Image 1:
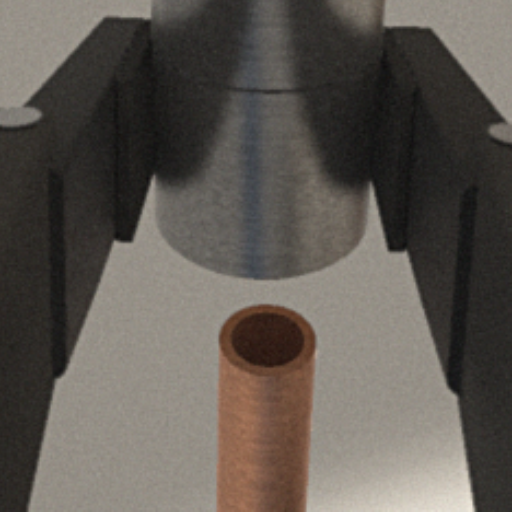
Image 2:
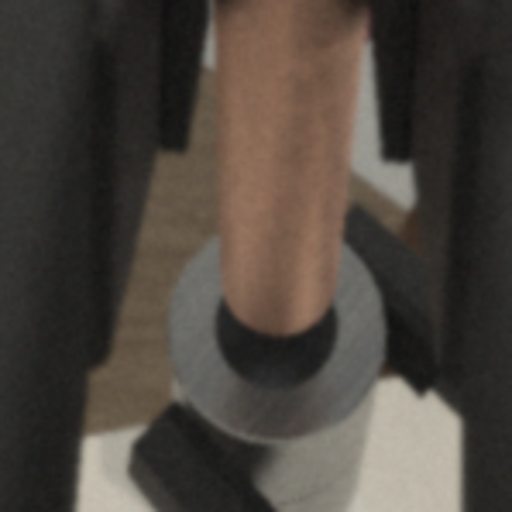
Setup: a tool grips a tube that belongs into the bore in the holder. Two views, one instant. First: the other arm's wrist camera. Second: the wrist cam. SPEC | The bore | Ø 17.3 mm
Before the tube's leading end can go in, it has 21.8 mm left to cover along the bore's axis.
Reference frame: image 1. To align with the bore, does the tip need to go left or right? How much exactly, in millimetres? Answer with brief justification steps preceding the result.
Tip at (267, 338), bore at (261, 209)
Gap along the axis ≈ 21.8 mm
Pushed straight in, it lands at (272, 216)
Its miss has a component of 11.1 px right
Scale that way ≈ 7.01 px/mm
Offset = 11.1 / 7.01 = 1.6 mm
So: Left, 1.6 mm
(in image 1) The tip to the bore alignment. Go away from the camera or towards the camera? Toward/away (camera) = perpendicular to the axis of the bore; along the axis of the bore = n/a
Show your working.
Image 1: tip at (267, 338), bore at (261, 209)
Image 2: tip at (278, 274), bore at (276, 324)
Let g be the gap along the axis, d the offset away from image 1's camera, and s the offset to the right in image 1
s ≈ 1.6 mm
In image 1 it looks 18.6 mm out along the axis: 0.81 g - 0.58 d = 18.6
In image 2 it looks 5.7 mm out along the axis: 0.35 g + 0.6 d - 0.72 s = 5.7
Solving: g = 22.0 mm, d = -1.4 mm
So: Away
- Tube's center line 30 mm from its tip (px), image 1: (262, 486)
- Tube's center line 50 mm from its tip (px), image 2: (287, 73)
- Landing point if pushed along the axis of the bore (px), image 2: (275, 339)
